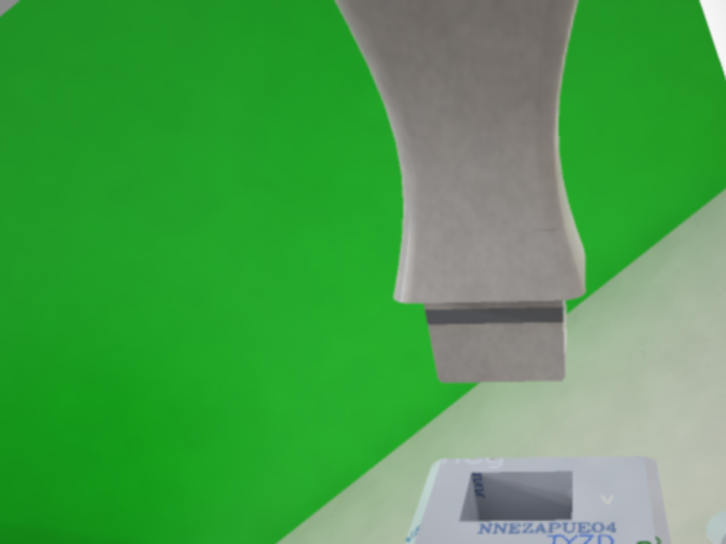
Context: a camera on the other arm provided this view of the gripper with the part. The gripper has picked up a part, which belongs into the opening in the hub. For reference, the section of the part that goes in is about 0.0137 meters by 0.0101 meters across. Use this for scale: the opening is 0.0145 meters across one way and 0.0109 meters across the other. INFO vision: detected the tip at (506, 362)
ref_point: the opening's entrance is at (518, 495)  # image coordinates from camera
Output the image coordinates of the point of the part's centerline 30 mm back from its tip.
(470, 14)
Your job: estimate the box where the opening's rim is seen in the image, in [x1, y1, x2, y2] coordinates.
[459, 471, 573, 521]
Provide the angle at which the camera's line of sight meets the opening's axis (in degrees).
52.9 degrees
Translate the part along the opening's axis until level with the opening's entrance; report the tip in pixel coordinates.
(519, 493)
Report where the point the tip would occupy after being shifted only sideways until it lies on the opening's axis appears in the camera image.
(505, 364)
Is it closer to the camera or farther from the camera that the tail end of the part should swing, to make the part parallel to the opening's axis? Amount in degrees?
0.0 degrees
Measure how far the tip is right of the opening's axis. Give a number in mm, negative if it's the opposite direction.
+0.2
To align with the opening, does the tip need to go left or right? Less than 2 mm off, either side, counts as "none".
none
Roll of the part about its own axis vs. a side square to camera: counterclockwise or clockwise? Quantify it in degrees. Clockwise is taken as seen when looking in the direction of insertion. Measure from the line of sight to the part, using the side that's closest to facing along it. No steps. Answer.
clockwise, 8.1 degrees
